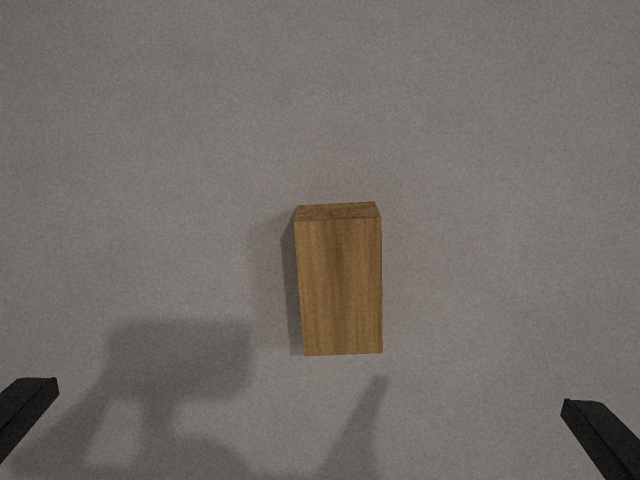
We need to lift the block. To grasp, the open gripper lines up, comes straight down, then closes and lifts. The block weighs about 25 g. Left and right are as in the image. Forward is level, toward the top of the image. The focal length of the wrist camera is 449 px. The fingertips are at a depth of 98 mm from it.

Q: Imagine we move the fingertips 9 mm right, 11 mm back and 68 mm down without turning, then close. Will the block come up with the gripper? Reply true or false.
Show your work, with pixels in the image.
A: Open fingertips: (193, 293) and (490, 305)
Their height above the table: 29 mm
Way in: clear.
Between the pads: nothing. They close 6 mm short of it.
Answer: false
